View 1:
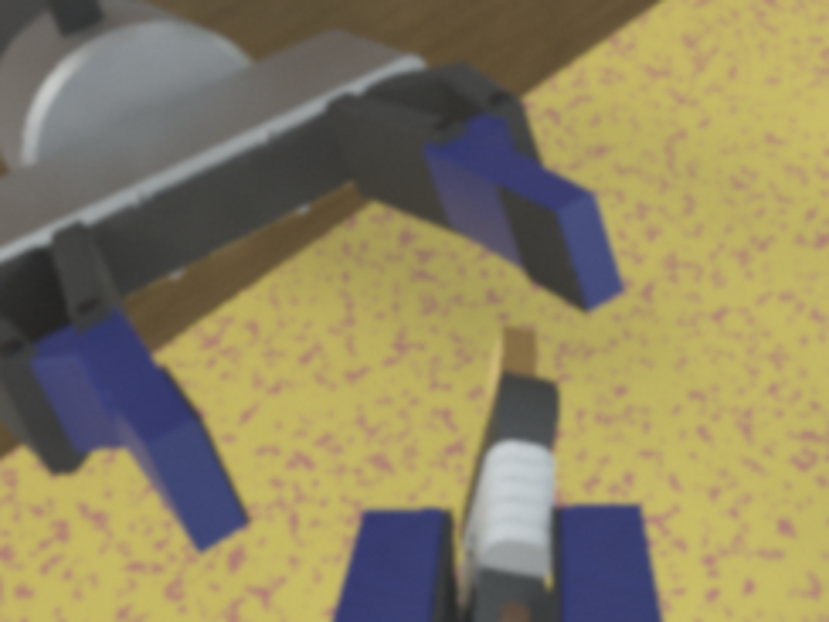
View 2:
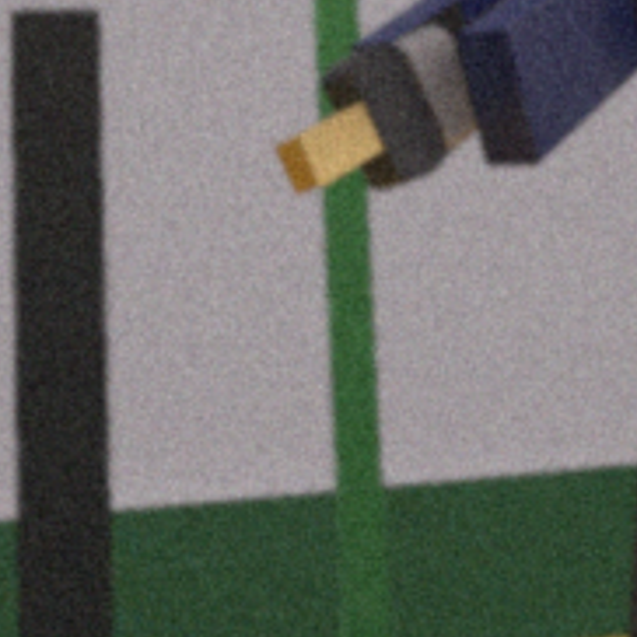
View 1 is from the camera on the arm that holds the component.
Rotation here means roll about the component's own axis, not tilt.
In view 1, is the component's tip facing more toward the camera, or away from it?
away
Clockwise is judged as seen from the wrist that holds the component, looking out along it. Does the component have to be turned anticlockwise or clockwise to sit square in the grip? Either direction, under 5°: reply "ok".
anticlockwise
